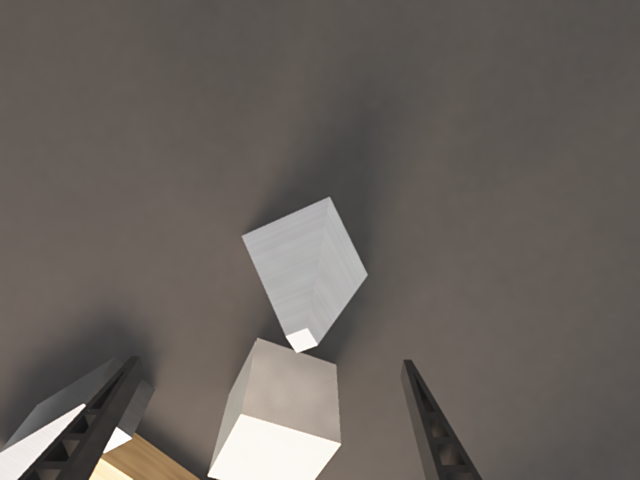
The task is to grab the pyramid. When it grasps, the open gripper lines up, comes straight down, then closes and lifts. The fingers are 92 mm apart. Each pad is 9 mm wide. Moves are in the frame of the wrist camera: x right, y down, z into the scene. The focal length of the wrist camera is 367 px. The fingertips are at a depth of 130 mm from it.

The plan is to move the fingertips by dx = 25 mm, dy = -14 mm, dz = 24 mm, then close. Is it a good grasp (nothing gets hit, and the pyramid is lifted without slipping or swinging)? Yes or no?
No
